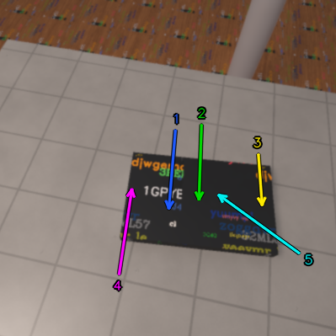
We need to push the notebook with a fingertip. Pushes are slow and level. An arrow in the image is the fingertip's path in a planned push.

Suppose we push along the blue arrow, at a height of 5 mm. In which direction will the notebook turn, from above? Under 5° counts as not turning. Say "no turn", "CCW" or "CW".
CCW
